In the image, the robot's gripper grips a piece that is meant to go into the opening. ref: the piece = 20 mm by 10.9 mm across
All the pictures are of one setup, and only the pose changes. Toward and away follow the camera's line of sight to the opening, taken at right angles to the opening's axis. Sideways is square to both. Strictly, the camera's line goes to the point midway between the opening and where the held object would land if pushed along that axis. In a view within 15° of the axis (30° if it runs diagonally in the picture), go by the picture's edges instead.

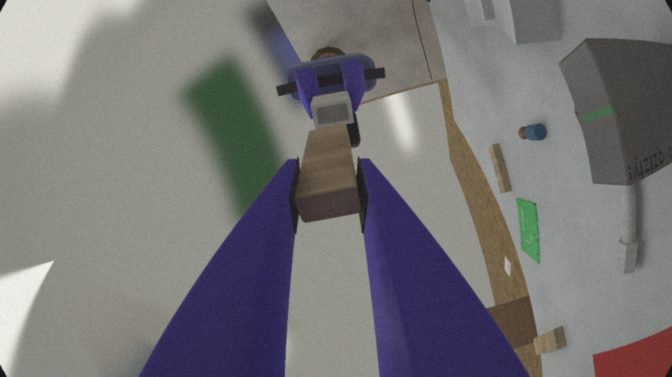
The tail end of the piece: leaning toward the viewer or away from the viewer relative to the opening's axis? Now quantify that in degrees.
toward, 3°
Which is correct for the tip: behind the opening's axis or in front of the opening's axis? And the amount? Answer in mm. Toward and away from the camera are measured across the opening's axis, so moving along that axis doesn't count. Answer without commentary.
behind, 0.3 mm
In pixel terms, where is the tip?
(329, 135)
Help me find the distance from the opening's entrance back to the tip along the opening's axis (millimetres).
34.8 mm

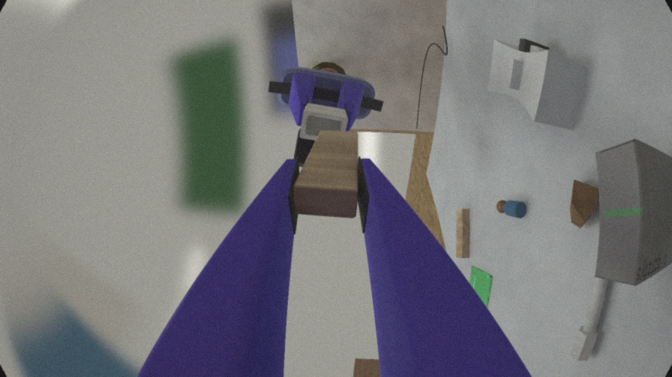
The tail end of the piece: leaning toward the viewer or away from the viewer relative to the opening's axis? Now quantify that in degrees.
toward, 1°
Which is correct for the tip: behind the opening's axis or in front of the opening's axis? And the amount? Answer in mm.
behind, 2.1 mm
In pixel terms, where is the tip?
(338, 140)
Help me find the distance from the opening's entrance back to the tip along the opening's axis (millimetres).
16.3 mm

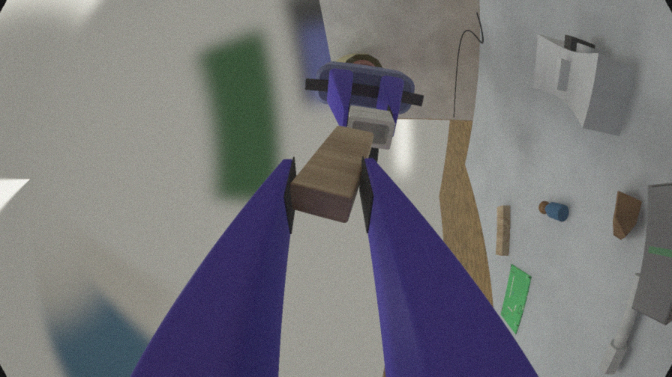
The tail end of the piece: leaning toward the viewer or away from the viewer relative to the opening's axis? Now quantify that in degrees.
toward, 3°
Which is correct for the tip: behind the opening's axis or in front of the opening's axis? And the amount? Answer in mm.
in front, 1.7 mm
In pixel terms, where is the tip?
(353, 138)
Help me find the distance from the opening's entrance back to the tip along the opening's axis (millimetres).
10.8 mm

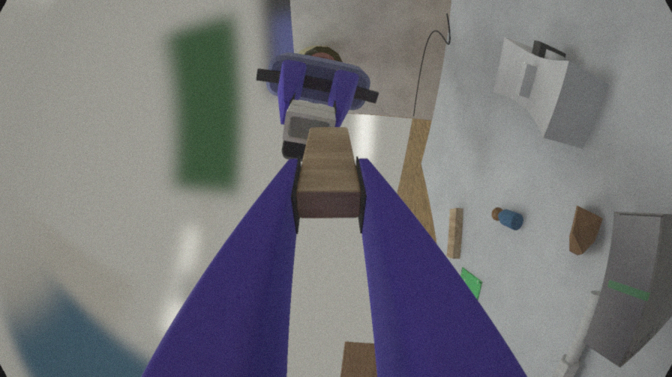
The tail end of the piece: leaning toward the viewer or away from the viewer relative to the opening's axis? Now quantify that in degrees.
toward, 3°
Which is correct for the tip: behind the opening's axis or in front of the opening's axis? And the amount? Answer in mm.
behind, 1.8 mm
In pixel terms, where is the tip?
(328, 136)
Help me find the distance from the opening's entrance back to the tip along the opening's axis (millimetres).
2.5 mm

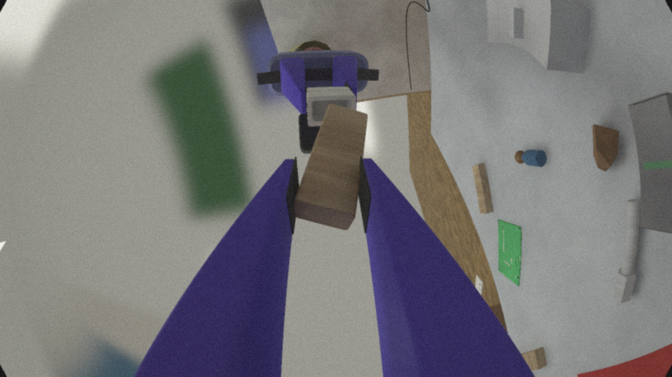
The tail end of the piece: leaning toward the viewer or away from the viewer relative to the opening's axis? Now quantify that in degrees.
away, 7°
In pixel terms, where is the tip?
(346, 116)
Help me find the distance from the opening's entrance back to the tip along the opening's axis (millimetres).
12.1 mm

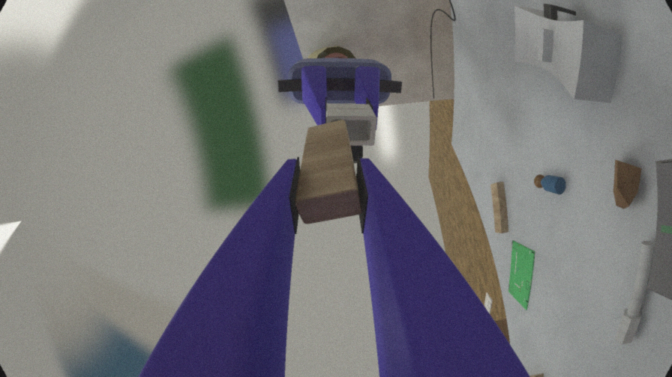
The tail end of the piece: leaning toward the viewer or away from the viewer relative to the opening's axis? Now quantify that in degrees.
0°
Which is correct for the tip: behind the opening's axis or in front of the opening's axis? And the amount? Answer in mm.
in front, 1.4 mm
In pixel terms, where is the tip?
(328, 132)
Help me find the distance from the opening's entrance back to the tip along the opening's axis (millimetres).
1.7 mm

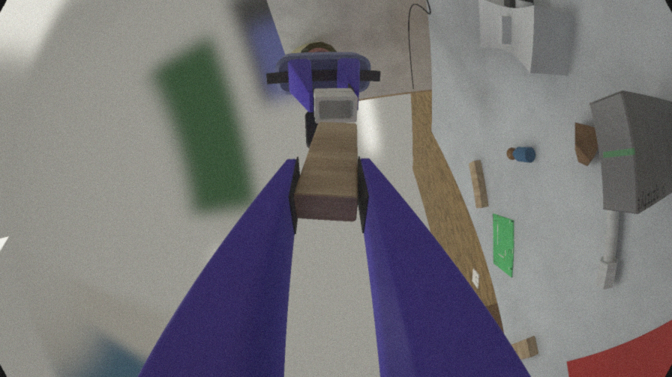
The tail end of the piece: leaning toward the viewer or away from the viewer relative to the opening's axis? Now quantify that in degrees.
toward, 3°
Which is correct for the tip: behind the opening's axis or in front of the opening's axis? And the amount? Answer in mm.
behind, 2.4 mm
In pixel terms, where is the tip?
(337, 131)
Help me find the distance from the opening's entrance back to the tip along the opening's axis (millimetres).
26.6 mm

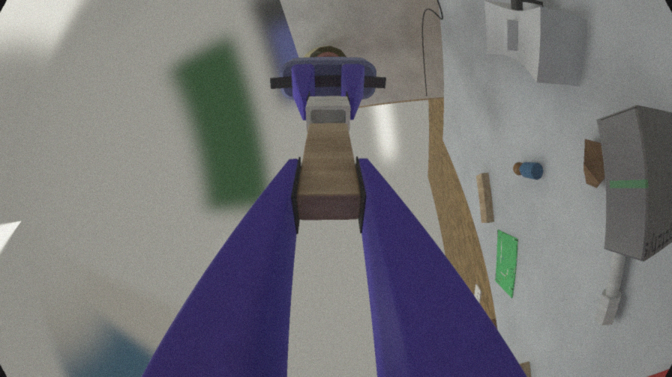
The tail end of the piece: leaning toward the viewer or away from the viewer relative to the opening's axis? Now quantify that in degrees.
0°
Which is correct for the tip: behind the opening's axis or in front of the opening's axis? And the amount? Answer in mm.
0.0 mm
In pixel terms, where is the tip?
(328, 132)
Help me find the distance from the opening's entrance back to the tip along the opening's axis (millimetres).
20.4 mm
